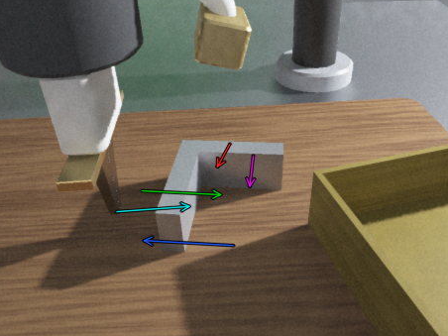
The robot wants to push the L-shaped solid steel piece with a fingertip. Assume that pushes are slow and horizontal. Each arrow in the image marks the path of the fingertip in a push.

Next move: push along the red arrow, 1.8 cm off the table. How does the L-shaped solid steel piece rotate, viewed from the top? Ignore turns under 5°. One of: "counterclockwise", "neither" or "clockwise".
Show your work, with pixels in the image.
The push goes from [229, 143] to [217, 166].
In the image, it goes mostly down.
The center of mass is at [209, 179].
The push's line passes through the center of mass.
Pushing down, through the center of mass, slides it with almost no turn.
Answer: neither
